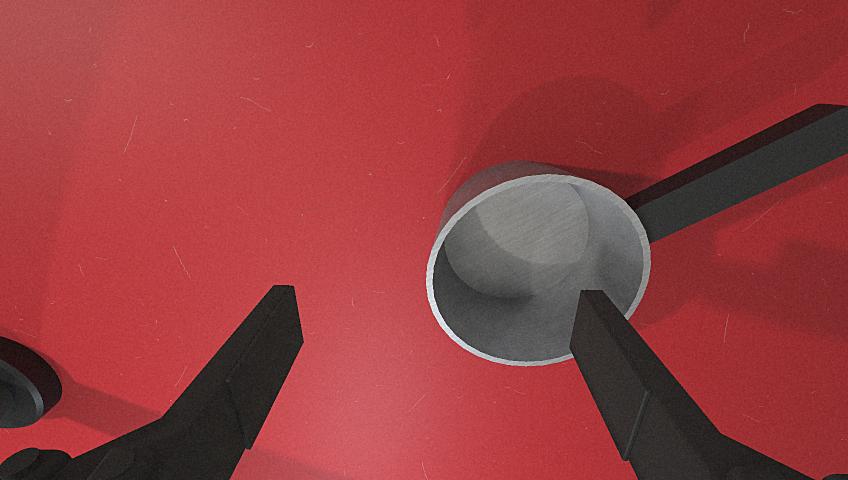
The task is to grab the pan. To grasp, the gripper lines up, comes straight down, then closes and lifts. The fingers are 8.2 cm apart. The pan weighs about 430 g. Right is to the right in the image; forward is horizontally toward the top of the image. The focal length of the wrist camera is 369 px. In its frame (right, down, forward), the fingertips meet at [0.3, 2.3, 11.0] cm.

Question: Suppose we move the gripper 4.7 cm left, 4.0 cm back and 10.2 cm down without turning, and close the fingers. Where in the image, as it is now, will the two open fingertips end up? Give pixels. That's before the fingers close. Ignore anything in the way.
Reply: [288, 266] and [424, 268]

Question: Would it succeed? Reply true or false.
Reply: false
